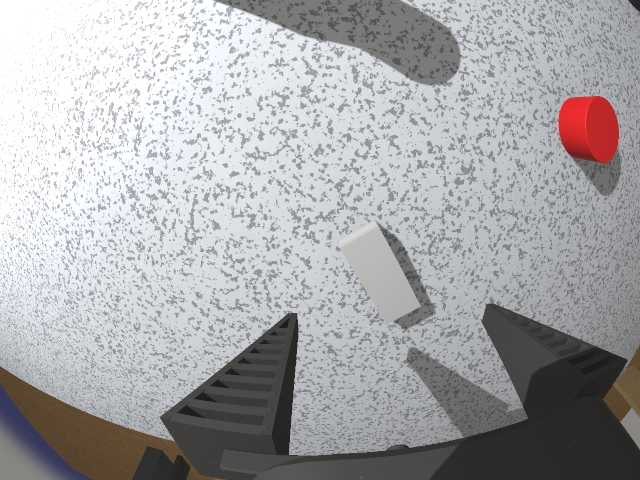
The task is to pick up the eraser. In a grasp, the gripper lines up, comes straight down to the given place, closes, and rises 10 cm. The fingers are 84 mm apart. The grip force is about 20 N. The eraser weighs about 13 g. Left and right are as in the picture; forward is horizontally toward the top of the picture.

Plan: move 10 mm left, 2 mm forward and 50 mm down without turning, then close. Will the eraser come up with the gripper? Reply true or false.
true

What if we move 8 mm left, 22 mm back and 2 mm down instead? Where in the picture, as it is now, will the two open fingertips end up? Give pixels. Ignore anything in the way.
(282, 356) and (455, 348)

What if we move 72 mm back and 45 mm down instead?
(307, 368) and (426, 363)

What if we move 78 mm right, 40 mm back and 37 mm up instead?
(475, 433) and (591, 390)

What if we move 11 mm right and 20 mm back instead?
(324, 357) and (490, 343)
